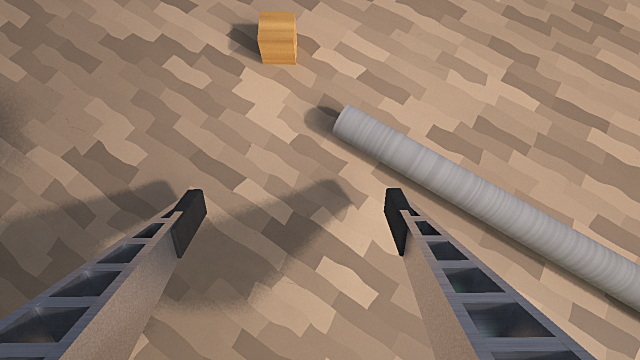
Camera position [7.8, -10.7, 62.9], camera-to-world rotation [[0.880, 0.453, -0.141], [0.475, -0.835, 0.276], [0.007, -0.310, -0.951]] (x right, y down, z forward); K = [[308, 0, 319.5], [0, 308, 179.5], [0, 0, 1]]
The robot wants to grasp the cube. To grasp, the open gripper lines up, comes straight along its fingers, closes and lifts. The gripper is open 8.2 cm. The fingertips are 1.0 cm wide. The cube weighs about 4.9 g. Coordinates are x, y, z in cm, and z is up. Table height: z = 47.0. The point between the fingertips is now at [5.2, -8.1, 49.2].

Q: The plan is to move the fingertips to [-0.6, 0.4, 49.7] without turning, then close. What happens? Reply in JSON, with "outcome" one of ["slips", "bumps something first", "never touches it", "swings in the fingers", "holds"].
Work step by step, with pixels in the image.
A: Open fingertips: [203, 14] and [354, 14]
Their height above the table: 2.7 cm
Way in: clear.
Between the pads: nothing. They close 0.5 cm to the side of it.
Answer: {"outcome": "never touches it"}

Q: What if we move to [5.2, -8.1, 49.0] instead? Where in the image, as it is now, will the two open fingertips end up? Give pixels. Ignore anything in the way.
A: [206, 202] and [384, 200]

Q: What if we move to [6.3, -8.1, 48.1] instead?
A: [230, 216] and [399, 215]

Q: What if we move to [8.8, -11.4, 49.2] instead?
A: [232, 309] and [431, 307]

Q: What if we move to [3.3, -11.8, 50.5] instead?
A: [99, 249] and [308, 248]

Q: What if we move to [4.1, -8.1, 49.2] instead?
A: [184, 190] and [362, 188]
